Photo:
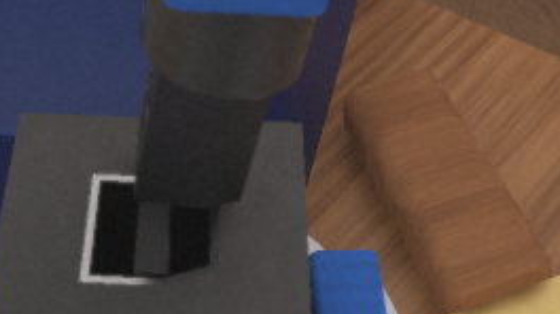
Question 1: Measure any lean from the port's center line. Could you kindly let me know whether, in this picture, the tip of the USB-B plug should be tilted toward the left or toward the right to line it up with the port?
The tip should be tilted toward the right.

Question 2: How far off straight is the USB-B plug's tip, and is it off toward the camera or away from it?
1.7°, toward the camera

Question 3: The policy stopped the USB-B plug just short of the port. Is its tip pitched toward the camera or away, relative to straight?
Its tip is pitched toward the camera.

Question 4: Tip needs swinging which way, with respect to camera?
Away from the camera.

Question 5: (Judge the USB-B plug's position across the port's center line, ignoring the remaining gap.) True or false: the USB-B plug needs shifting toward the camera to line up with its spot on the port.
True

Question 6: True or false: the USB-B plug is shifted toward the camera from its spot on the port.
False

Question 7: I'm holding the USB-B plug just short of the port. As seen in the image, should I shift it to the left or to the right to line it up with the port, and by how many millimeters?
To the left, 2.4 mm

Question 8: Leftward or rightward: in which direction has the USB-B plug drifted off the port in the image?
Rightward
